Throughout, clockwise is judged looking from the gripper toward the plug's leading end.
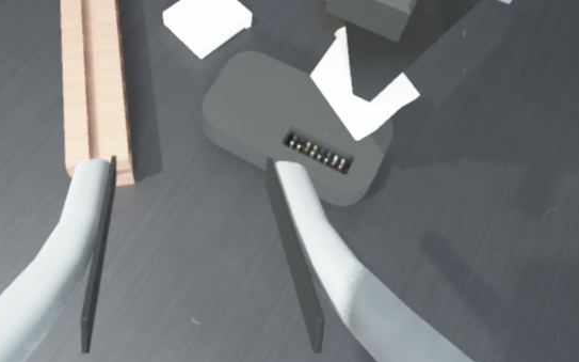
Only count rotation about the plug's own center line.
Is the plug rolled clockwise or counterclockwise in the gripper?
clockwise
